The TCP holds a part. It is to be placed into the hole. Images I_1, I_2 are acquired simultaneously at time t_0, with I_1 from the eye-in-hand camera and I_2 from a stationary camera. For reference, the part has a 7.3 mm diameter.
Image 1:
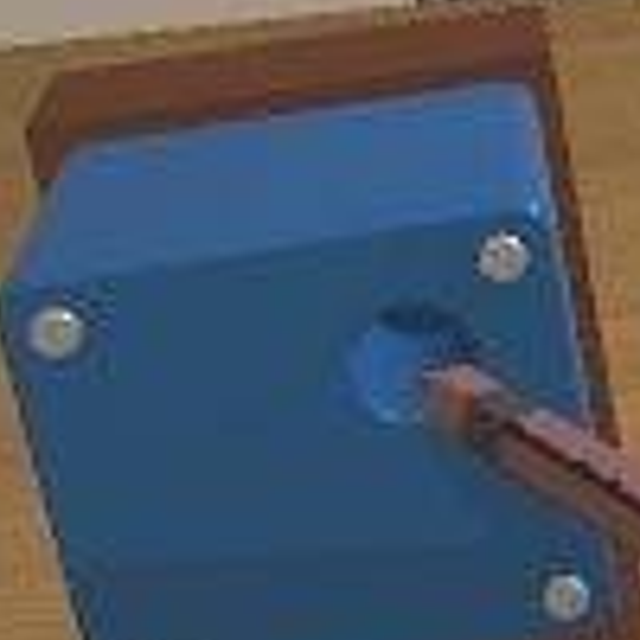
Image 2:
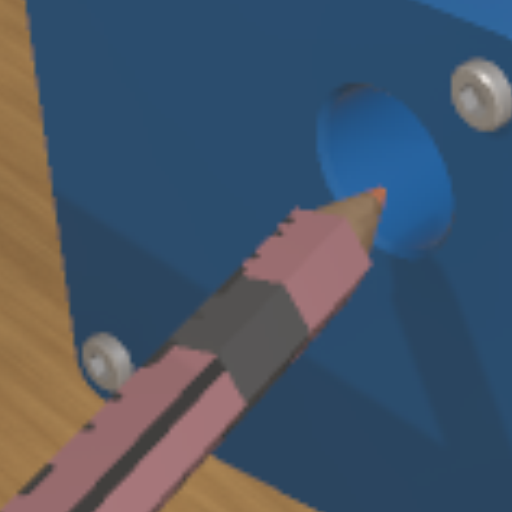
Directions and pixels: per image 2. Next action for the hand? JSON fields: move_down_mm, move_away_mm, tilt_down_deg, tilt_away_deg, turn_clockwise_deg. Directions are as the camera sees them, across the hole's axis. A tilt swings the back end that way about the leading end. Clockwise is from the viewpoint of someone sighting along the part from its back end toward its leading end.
{"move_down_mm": -1.1, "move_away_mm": -1.0, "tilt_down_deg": -9, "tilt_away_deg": 20, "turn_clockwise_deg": 0}

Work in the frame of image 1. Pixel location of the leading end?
[418, 377]

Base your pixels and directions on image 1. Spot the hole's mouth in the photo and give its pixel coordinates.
[416, 363]

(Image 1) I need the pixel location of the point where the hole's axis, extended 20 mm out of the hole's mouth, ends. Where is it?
[414, 440]

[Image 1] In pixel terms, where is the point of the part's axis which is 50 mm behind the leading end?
[618, 498]

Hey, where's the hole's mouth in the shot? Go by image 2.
[383, 172]

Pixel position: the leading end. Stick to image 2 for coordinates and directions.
[381, 191]

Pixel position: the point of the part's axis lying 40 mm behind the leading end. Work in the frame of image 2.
[127, 463]

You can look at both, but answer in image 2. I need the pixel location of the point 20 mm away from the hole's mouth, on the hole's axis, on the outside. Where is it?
[176, 288]

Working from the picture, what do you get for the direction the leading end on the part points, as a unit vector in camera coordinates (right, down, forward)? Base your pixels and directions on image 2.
[0.28, -0.51, 0.81]

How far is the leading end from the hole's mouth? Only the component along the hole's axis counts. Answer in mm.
0 mm

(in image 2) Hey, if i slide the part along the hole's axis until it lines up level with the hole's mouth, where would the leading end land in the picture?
[384, 189]

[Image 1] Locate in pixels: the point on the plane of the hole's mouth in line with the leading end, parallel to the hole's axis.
[418, 376]
